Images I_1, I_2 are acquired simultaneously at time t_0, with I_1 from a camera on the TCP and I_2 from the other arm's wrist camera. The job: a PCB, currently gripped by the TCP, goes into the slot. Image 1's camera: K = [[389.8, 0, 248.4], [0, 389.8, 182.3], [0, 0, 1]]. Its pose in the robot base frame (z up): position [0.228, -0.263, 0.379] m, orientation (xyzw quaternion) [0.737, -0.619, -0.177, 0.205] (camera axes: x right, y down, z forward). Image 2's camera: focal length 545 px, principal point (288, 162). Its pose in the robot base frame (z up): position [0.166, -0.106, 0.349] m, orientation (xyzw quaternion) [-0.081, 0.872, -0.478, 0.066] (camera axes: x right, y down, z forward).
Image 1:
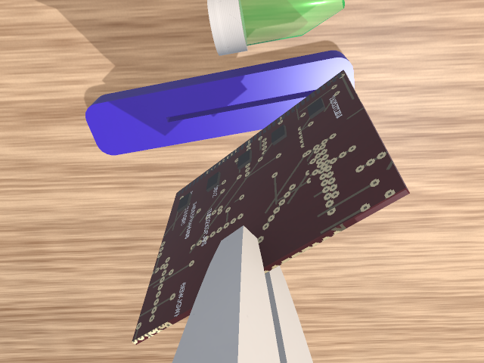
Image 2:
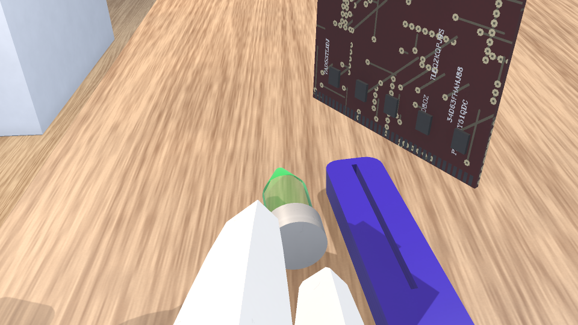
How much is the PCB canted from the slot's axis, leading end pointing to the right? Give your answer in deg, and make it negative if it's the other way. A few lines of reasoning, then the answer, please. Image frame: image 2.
Leading end at (384, 136)
30 mm back along its center line: (395, 55)
If it were straight, that would be at (390, 55)
The difference has a component of 5.7 px to the right
At about 3.18 px/mm, that's 5.7 / 3.18 = 1.8 mm
Its rear end leans asin(1.8 / 30) = 3° that way, so its leading end points to the left
So: -3

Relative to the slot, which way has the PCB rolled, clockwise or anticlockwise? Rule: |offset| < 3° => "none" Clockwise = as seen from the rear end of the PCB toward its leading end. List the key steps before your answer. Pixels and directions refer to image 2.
Across its leading end, its midline runs from (317, 98) to (471, 185)
Matched to the slot, that would run from (357, 91) to (422, 199)
So it's rolled about 29° anticlockwise
So: anticlockwise
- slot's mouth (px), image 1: (252, 104)
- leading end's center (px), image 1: (252, 139)
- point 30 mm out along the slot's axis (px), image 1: (252, 132)
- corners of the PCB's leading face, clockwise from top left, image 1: (179, 190), (338, 72), (341, 76), (182, 192)
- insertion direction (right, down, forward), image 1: [0.01, -0.52, 0.85]
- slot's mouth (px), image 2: (379, 217)
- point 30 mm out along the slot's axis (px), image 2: (384, 150)
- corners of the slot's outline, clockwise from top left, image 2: (351, 165), (357, 165), (417, 286), (410, 287)
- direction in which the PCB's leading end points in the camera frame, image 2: [-0.02, 0.83, 0.55]
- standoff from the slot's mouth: 35.4 mm
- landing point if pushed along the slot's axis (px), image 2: (379, 216)
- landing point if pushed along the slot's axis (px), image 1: (252, 104)
